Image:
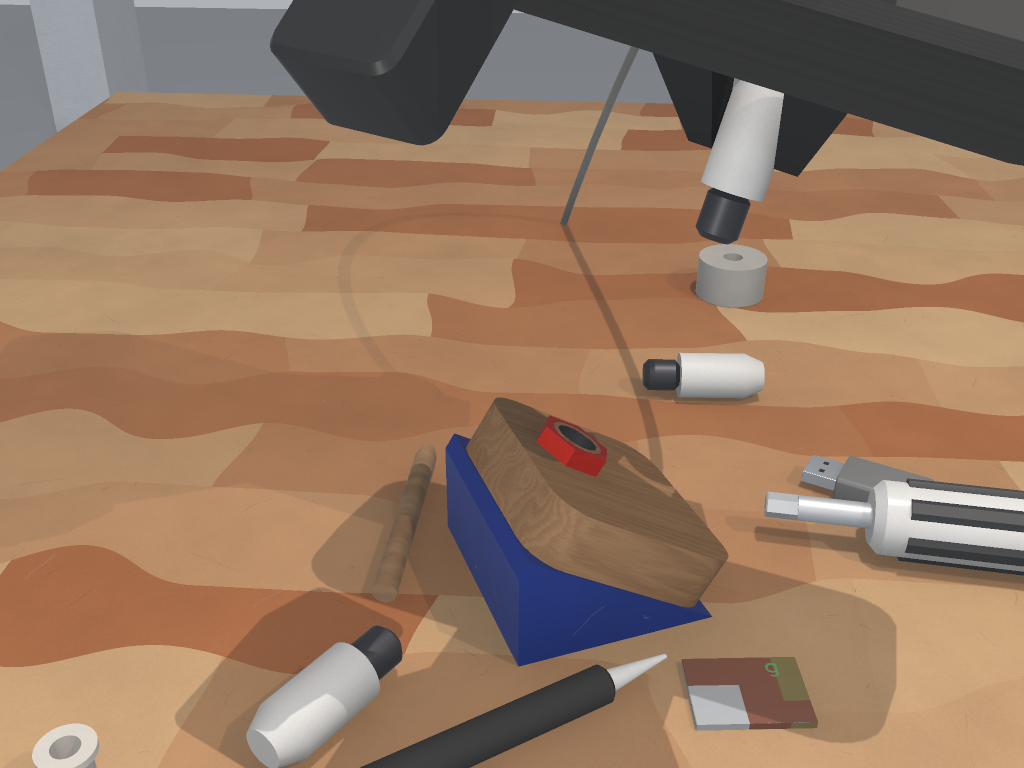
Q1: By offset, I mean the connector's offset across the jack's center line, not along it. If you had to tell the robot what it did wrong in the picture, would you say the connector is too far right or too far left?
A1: I'd say it's too far right.

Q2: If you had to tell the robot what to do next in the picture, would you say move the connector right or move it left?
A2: I'd say move it left.

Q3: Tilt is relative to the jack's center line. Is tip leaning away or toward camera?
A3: away

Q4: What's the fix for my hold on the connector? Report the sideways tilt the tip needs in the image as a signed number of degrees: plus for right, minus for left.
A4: -13°

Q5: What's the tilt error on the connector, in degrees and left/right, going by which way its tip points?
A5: 13° right
